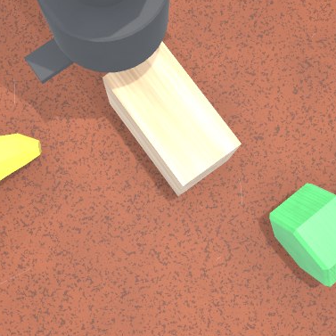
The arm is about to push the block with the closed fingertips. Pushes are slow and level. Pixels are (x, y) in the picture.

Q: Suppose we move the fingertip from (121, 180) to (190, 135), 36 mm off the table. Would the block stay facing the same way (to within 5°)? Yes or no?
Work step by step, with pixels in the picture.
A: In the picture, it goes mostly right.
The center of mass is at (169, 121).
The push's line passes below the center of mass.
Pushing right, below the center of mass, turns it counterclockwise.
Answer: No
